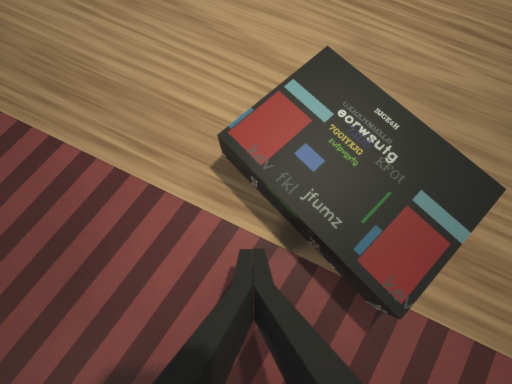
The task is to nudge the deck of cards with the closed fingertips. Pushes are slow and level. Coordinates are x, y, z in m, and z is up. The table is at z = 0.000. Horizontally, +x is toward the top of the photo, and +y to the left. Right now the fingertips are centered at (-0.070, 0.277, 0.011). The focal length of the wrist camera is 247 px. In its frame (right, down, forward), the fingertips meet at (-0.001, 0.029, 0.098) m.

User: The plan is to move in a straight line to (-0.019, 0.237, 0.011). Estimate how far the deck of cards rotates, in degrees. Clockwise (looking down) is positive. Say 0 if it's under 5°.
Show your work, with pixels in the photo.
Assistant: The push goes from (252, 265) to (342, 149).
In the photo, it goes mostly up.
The center of mass is at (349, 169).
The push's line passes left of the center of mass.
Pushing up, left of the center of mass, turns it clockwise.
Answer: 23
